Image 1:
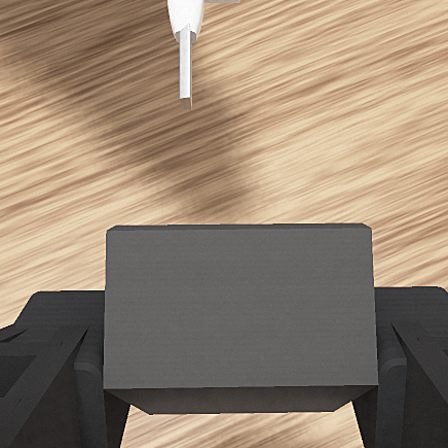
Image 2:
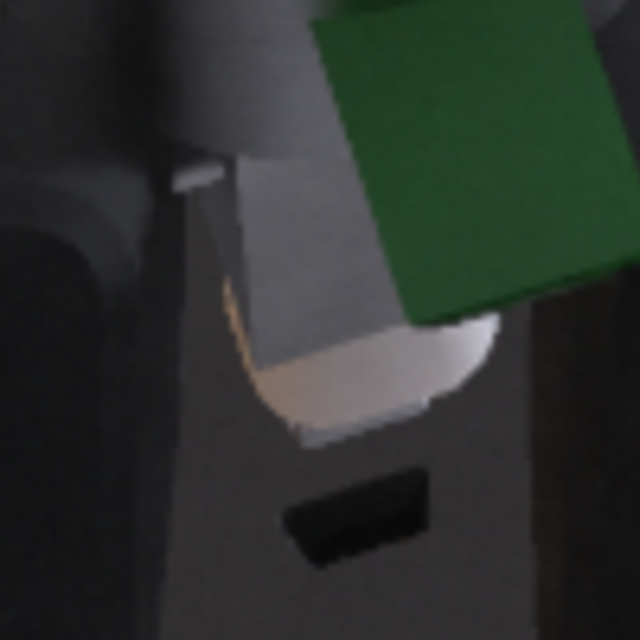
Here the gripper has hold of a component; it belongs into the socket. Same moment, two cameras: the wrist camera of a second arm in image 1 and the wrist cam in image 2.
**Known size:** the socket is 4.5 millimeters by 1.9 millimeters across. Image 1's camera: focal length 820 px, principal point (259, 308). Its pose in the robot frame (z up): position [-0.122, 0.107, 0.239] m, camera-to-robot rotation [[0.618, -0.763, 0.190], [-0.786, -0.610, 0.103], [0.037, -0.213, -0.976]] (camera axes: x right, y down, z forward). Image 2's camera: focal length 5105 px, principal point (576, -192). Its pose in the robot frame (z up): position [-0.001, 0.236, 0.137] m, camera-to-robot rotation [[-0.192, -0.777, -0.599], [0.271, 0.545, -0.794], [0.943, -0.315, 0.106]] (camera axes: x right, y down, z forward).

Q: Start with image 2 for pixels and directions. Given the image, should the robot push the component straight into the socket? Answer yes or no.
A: Yes. It's lined up and straight, so push it straight in.
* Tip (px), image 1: (185, 103)
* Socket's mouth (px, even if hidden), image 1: (186, 275)
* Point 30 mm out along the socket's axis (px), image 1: (186, 50)
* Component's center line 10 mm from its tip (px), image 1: (185, 32)
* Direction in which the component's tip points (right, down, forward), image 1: [0.02, 0.98, -0.19]
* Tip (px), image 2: (358, 403)
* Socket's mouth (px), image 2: (361, 518)
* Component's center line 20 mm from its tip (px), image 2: (362, 258)
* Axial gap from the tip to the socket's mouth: 23 mm
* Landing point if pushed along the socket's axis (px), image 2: (354, 523)
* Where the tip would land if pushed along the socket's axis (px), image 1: (185, 275)
